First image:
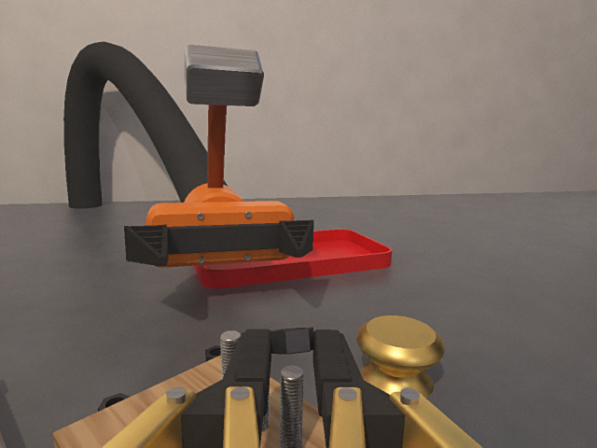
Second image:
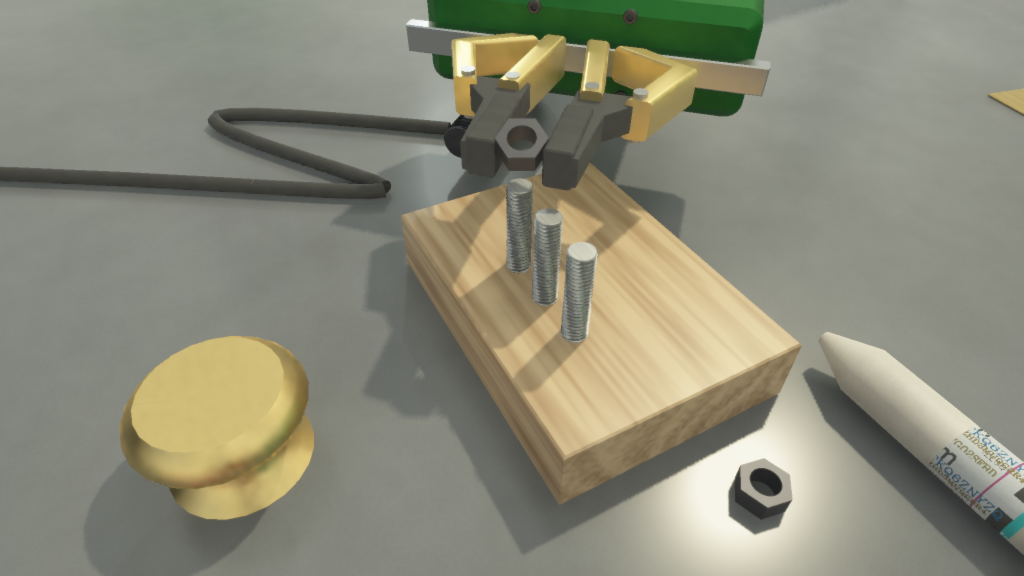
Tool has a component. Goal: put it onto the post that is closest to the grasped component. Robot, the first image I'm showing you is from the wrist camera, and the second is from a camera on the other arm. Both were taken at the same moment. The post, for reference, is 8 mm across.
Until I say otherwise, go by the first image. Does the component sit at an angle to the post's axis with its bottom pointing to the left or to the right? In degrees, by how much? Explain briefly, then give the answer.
Bottom at (293, 351)
10 mm back along its center line: (290, 319)
If it were straight, that would be at (293, 322)
The difference has a component of 3.0 px to the left
At about 3.13 px/mm, that's 3.0 / 3.13 = 1.0 mm
Its top leans asin(1.0 / 10) = 6° that way, so its bottom points to the right
Final answer: 6 degrees right
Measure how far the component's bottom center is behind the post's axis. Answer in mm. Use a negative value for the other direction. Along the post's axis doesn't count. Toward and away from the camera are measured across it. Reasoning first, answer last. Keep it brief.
The first image: bottom at (293, 351), post at (292, 371)
The second image: bottom at (522, 152), post at (519, 185)
Let g be the gap along the axis, d the offset away from the first image's camera, and s the offset to the right in the first image
s ≈ 0.2 mm
In the first image it looks 6.1 mm out along the axis: 0.83 g + 0.55 d = 6.1
In the second image it looks 9.4 mm out along the axis: 0.83 g - 0.53 d + 0.16 s = 9.4
Solving: g = 9.4 mm, d = -3.0 mm
Final answer: -3.0
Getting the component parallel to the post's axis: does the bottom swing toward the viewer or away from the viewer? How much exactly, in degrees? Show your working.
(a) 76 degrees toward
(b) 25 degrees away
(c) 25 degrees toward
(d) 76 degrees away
If it were straight, the component would be seen about 59° from end-on
It's seen about 84° from end-on
Its top leans 84 - 59 = 25° away from the viewer, so its bottom points toward the viewer
Final answer: b
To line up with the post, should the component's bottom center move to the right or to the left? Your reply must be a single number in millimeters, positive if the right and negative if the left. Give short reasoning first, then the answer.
Bottom at (293, 351), post at (292, 371)
Gap along the axis ≈ 9.3 mm
Pushed straight on, it lands at (292, 377)
Its miss has a component of 0.7 px to the right
Scale that way ≈ 3.04 px/mm
Offset = 0.7 / 3.04 = 0.2 mm
Final answer: -0.2
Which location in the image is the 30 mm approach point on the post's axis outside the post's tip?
(293, 287)
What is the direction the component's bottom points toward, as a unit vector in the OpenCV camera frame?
[0.08, 0.98, -0.20]
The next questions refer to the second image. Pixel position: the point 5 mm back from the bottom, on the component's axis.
(521, 141)
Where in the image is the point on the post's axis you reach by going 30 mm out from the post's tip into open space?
(520, 87)
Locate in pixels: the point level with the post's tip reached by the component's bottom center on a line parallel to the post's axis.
(521, 179)
